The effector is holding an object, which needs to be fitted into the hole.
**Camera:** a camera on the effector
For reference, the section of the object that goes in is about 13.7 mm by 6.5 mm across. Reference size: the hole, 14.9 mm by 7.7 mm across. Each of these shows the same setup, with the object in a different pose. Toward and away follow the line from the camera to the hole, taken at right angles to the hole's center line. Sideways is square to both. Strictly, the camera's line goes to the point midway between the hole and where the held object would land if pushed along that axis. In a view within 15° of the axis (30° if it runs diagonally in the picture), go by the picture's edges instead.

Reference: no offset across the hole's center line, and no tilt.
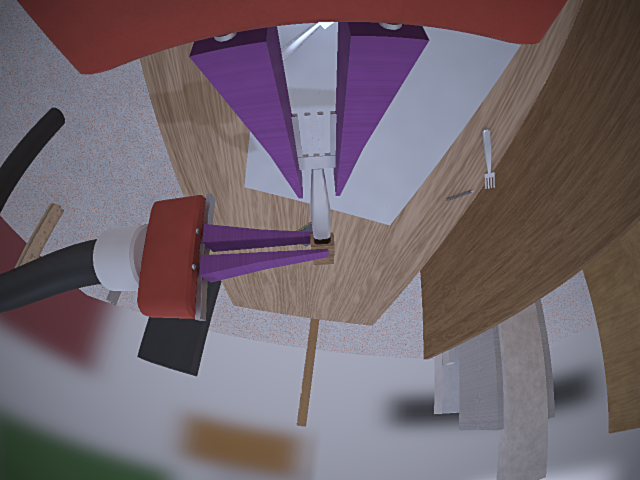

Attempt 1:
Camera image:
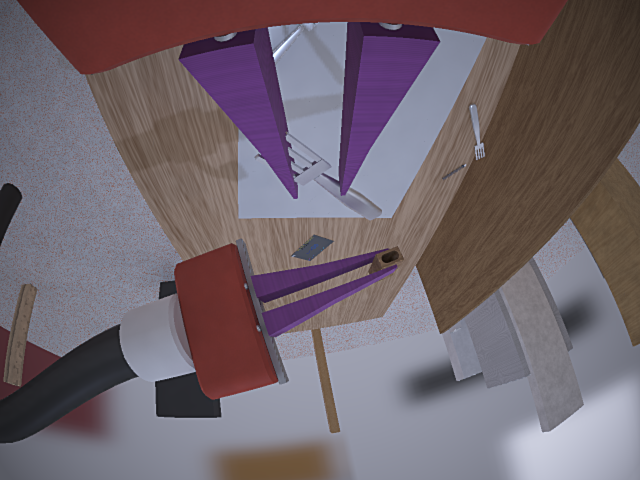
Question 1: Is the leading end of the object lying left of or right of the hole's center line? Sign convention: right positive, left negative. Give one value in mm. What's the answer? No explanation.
-23.4
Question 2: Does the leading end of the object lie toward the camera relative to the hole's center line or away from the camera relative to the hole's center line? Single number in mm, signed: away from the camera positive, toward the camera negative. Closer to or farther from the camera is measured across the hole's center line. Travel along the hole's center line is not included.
+25.5

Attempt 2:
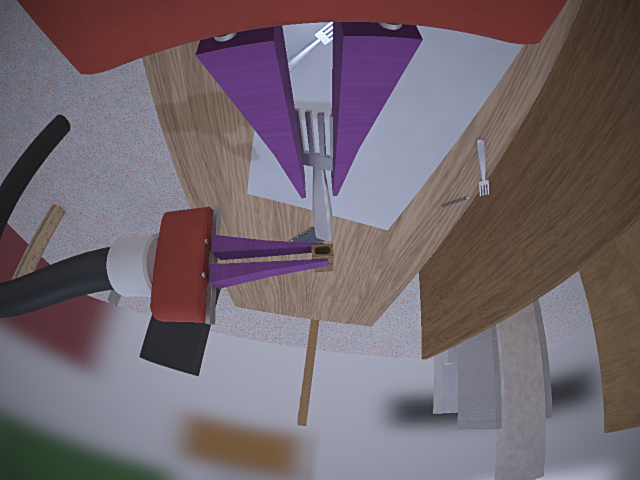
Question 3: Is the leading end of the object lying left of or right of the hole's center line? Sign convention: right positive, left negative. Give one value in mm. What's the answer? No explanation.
+2.2
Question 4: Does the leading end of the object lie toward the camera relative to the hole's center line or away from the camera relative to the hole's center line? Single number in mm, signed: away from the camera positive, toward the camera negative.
-0.3

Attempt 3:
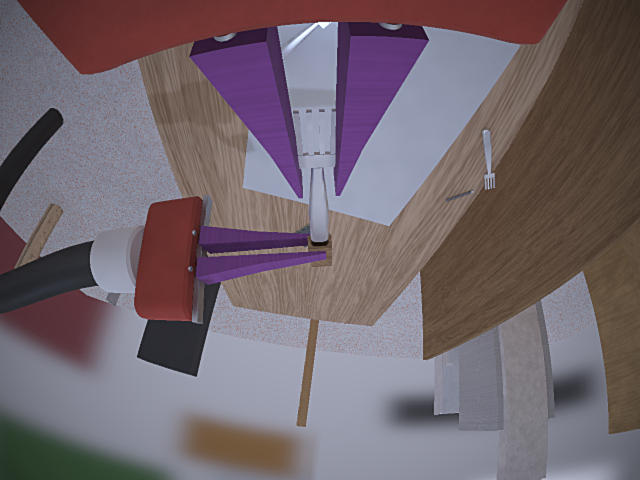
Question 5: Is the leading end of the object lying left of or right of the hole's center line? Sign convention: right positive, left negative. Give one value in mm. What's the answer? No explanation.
+0.1
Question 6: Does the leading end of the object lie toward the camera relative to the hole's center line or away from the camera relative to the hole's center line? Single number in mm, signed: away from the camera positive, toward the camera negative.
+0.2

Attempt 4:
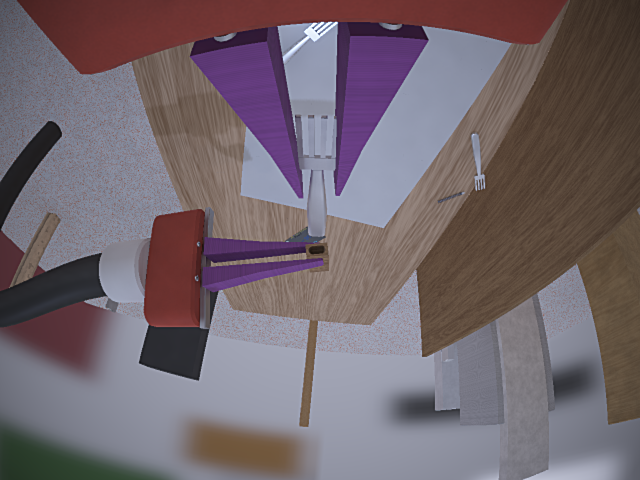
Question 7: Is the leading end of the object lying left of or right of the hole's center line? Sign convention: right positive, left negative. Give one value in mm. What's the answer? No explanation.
+1.3
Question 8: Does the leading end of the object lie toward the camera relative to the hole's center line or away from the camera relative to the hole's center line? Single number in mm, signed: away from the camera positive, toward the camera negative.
+4.7

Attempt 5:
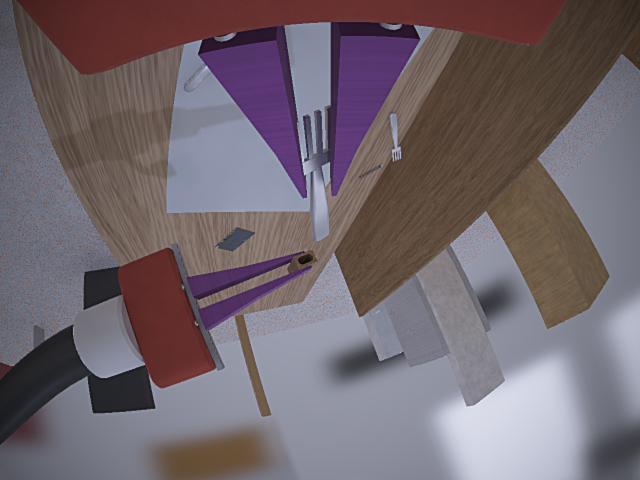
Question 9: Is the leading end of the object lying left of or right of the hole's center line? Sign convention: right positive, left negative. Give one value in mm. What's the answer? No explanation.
+5.6
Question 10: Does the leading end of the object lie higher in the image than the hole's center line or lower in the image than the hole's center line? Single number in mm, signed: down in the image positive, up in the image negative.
-8.4

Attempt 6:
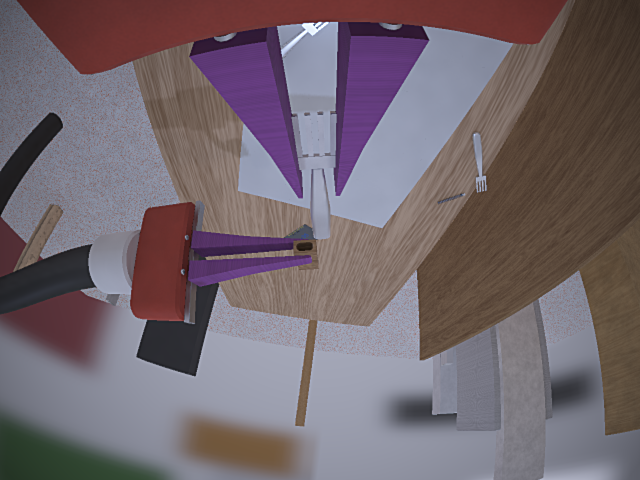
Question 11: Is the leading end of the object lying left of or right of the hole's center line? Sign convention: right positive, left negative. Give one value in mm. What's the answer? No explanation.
+15.3
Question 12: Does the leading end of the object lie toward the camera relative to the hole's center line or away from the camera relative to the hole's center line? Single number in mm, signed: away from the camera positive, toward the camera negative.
+0.4

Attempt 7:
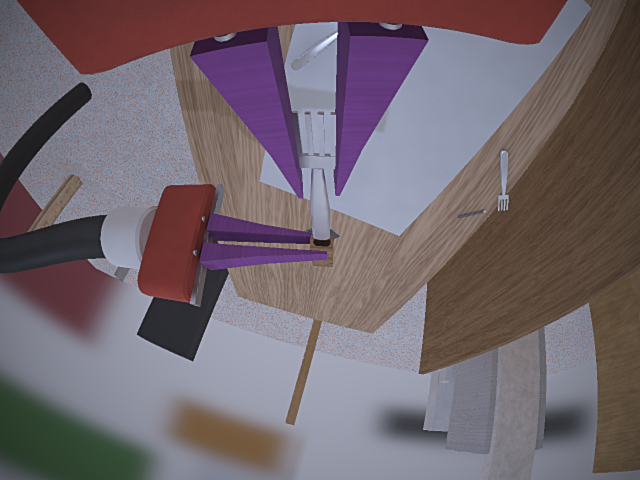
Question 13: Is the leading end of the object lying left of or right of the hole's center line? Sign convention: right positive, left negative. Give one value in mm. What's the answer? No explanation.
0.0
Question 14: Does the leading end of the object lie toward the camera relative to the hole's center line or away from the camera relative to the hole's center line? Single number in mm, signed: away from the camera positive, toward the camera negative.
-0.1
